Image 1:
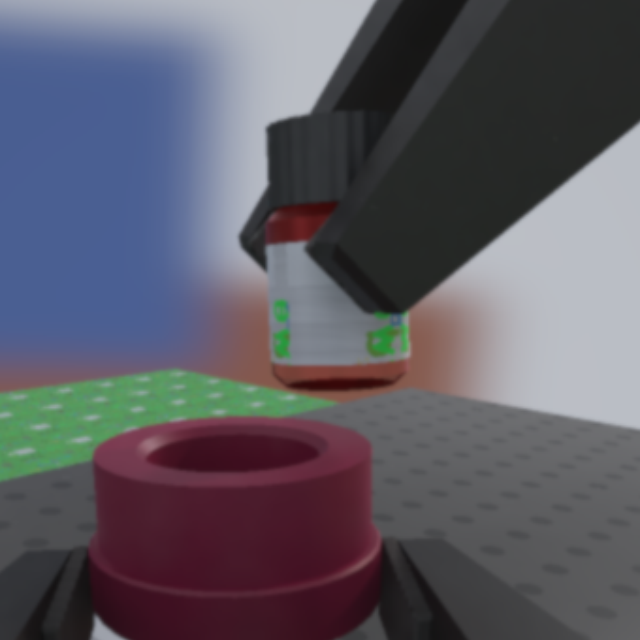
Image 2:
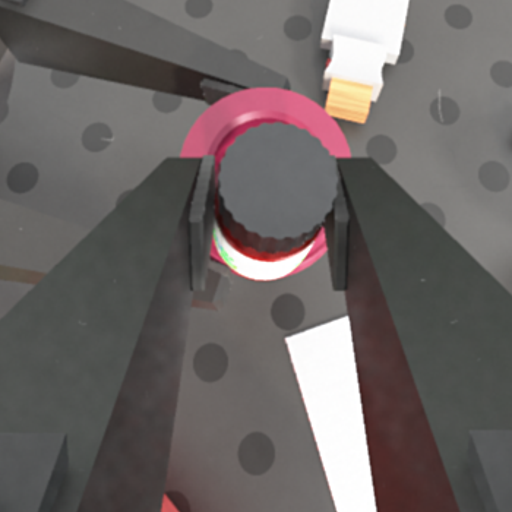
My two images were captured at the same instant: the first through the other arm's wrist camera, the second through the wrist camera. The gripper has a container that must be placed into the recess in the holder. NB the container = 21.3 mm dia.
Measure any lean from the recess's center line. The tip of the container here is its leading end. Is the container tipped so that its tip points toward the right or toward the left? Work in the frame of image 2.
Its tip points toward the left.

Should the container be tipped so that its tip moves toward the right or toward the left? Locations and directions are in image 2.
Its tip should move toward the right.

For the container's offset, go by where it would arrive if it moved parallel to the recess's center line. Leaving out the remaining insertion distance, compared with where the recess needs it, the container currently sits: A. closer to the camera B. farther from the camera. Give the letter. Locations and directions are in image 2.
A
